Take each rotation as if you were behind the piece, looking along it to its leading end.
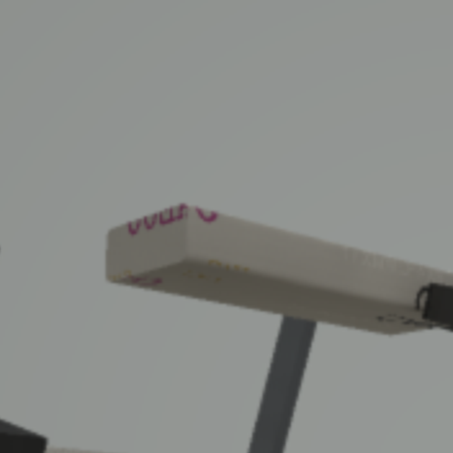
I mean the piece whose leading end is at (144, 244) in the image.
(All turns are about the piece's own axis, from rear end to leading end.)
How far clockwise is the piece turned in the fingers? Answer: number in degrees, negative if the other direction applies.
16
